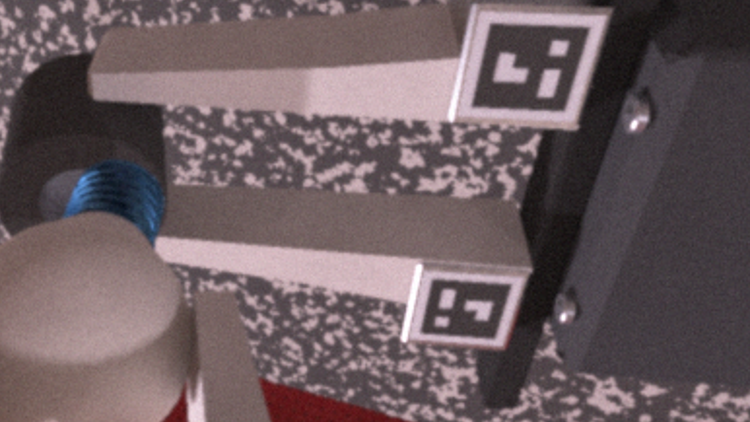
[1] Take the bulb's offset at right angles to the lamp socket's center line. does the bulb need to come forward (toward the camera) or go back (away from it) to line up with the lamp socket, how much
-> back, 11 mm
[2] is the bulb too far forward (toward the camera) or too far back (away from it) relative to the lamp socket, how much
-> too far forward, 11 mm
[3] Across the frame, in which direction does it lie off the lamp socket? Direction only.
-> right
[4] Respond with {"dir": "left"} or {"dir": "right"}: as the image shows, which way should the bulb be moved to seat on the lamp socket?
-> {"dir": "left"}
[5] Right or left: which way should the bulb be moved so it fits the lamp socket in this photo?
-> left
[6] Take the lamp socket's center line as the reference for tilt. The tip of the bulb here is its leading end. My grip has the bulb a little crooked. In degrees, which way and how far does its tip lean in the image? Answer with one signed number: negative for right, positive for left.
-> -10°
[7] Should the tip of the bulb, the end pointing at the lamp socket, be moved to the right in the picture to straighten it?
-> No
